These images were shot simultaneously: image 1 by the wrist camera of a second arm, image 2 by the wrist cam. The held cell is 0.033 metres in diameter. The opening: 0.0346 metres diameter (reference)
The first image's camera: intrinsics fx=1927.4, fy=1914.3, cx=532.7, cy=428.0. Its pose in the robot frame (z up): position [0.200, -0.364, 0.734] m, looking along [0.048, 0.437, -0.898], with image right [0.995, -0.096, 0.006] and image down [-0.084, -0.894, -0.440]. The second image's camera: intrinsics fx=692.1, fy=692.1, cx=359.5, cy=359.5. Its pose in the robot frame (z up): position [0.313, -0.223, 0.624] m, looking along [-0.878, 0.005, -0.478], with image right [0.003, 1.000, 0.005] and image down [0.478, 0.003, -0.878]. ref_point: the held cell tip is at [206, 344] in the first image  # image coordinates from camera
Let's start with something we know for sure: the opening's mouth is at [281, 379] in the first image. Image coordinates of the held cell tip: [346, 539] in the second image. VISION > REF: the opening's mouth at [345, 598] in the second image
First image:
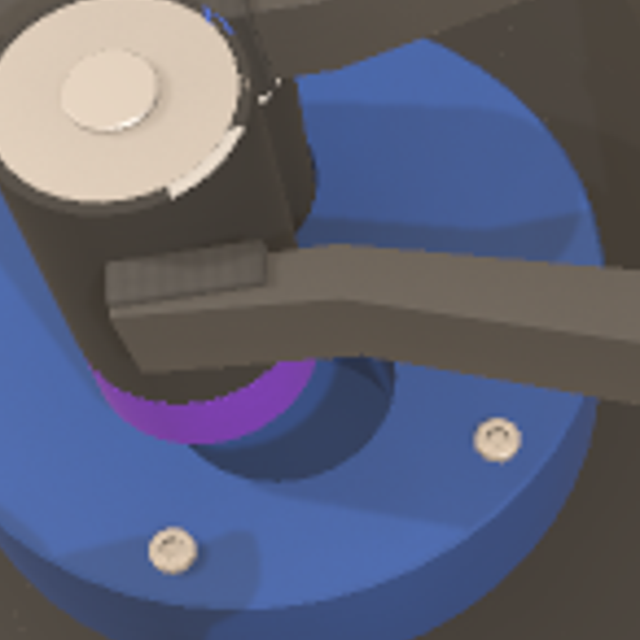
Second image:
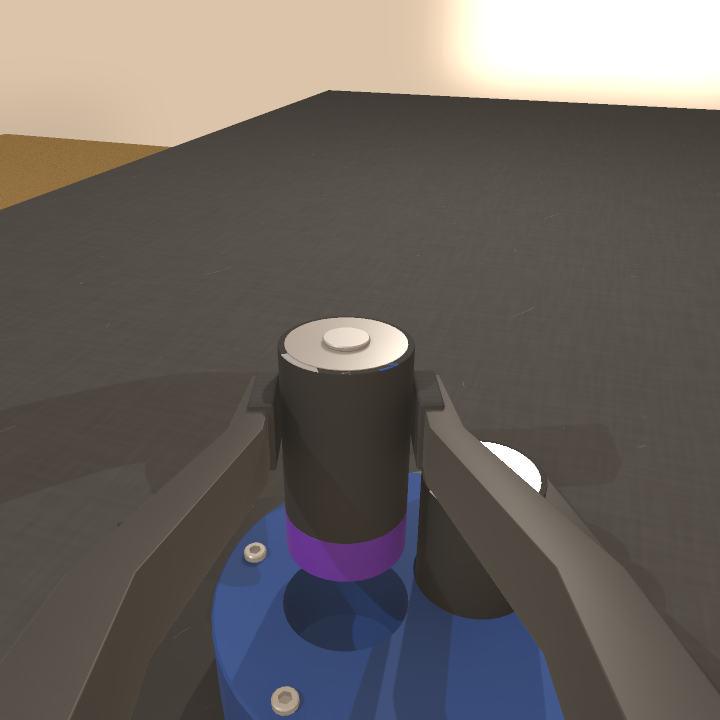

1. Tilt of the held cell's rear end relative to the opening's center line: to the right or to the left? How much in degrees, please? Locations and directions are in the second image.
0°
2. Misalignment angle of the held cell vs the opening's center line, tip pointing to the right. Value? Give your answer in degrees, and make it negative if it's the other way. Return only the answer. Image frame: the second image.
0
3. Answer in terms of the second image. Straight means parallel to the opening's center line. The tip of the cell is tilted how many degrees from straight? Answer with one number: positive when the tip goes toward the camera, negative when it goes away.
+2°
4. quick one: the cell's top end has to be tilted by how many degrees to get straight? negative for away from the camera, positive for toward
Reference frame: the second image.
+2°
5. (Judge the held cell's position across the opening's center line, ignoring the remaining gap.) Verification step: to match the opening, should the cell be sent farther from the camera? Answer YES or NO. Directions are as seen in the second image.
NO
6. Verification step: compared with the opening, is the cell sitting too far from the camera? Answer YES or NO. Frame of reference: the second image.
YES
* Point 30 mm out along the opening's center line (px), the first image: [257, 278]
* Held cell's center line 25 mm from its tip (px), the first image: [172, 254]
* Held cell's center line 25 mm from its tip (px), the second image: [346, 465]
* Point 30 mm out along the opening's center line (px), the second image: [345, 514]
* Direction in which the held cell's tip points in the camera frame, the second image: [-0.01, 0.89, 0.45]
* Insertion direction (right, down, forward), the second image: [0.00, 0.88, 0.48]
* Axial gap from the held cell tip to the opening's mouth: 13 mm
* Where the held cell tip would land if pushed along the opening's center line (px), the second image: [346, 572]
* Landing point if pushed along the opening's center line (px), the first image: [219, 384]
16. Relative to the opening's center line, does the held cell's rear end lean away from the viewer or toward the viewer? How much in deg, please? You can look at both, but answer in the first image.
1° away
